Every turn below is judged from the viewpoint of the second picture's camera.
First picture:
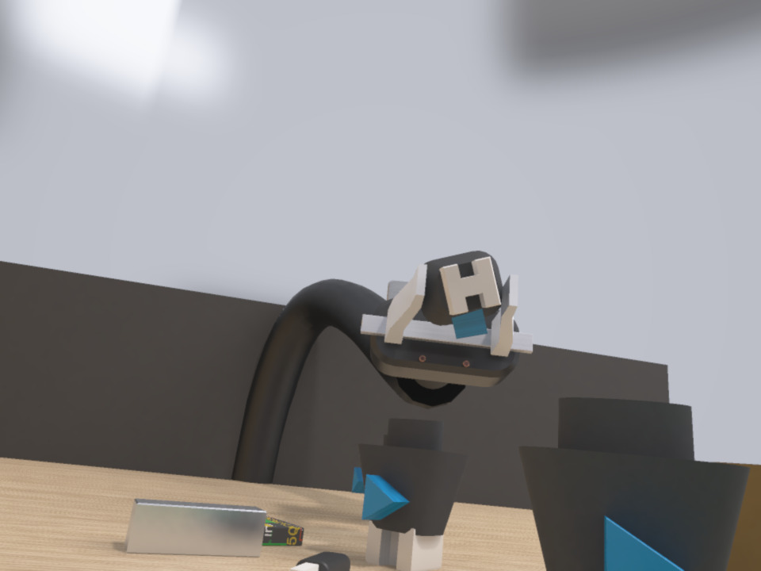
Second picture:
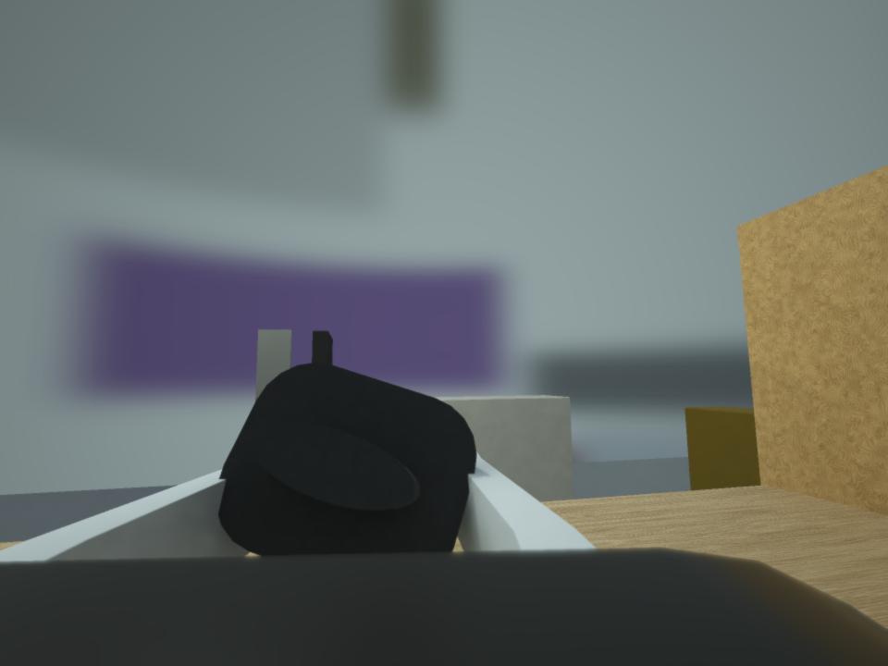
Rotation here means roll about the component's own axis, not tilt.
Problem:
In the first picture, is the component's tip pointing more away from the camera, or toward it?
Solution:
toward
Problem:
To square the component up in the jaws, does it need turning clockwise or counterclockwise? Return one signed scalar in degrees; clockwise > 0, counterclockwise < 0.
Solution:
-19.1
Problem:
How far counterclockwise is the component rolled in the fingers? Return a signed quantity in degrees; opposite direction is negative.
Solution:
-19.1
